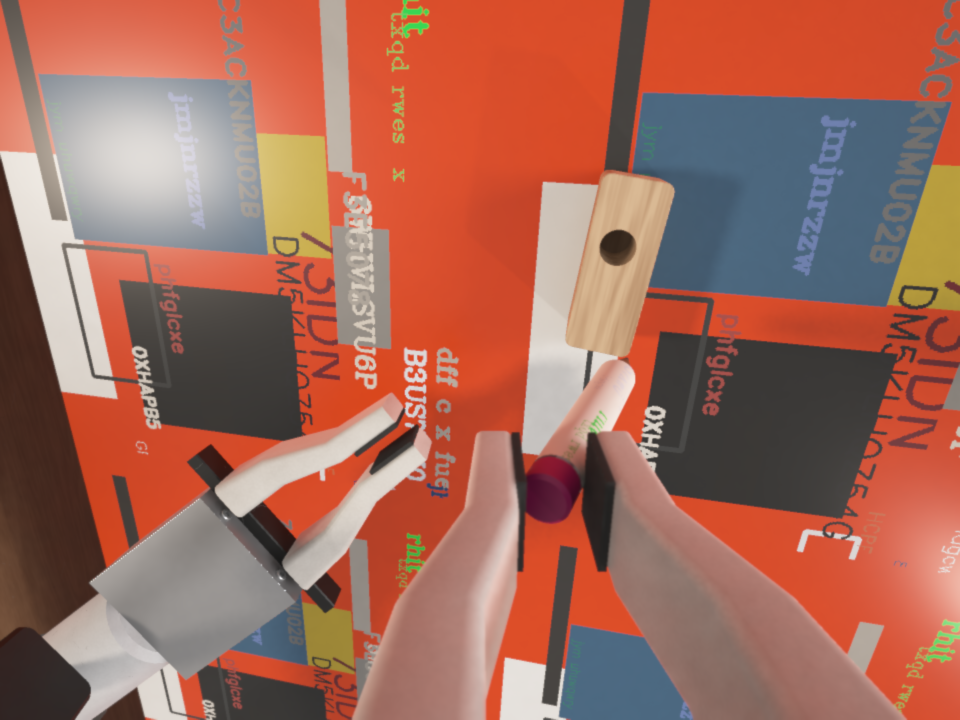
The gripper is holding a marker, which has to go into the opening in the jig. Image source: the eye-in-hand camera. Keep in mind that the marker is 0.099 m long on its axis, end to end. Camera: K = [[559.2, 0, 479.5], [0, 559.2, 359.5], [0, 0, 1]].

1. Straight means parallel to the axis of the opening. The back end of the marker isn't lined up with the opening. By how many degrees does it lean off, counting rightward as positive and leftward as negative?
-13.9°
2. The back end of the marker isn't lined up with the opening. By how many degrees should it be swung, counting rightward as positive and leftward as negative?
+13.9°
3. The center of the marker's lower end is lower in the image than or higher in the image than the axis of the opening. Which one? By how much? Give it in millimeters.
36.5 mm lower
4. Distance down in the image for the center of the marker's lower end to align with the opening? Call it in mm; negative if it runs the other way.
-36.5
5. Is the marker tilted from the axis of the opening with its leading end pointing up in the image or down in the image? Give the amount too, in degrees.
0.2° down
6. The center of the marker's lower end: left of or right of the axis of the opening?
Right
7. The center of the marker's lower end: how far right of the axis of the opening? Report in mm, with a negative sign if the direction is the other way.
5.3
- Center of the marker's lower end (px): (626, 358)
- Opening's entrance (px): (617, 247)
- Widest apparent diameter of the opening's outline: 38 px
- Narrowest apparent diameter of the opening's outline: 36 px
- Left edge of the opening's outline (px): (599, 247)
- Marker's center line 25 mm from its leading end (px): (612, 383)
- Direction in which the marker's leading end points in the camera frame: [0.41, -0.33, 0.85]
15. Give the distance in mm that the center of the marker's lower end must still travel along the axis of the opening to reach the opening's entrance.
Hard to tell from nearly end-on: roughly 9 to 34 mm. A look from the side would help.
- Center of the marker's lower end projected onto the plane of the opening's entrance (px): (623, 335)
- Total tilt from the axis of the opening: 13.9°
